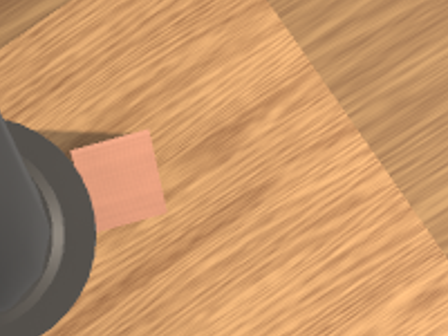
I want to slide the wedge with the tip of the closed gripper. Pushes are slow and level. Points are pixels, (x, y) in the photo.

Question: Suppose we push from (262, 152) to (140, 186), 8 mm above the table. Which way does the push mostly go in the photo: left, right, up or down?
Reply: left

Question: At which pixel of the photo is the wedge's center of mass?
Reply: (116, 171)

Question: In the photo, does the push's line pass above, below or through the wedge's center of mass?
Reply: Below it

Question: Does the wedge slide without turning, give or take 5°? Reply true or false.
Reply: false
